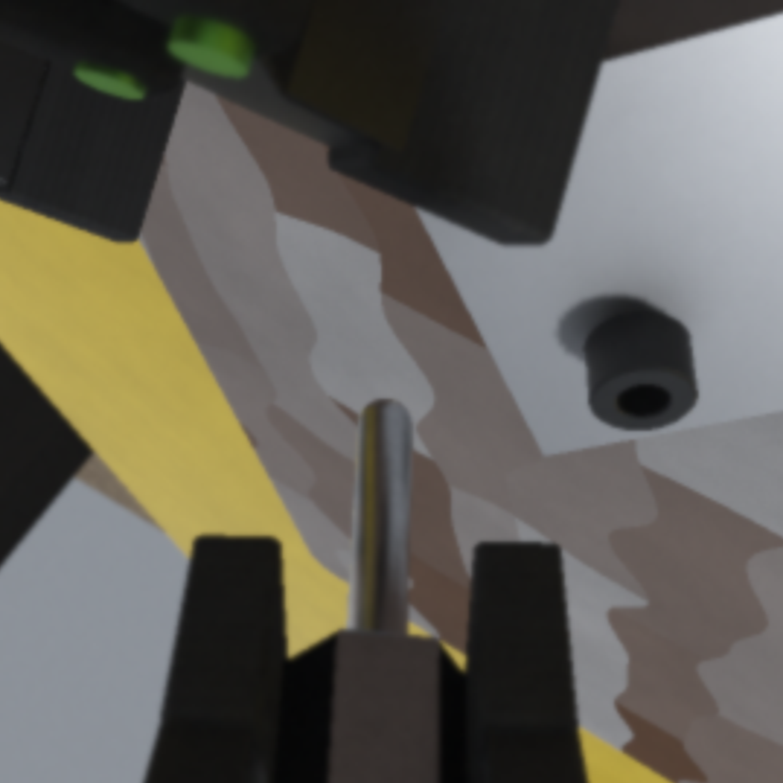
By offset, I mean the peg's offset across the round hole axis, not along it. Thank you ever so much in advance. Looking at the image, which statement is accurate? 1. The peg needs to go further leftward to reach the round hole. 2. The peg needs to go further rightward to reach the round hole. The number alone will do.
2
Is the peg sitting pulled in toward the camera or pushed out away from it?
Pulled in toward the camera, 9 mm.
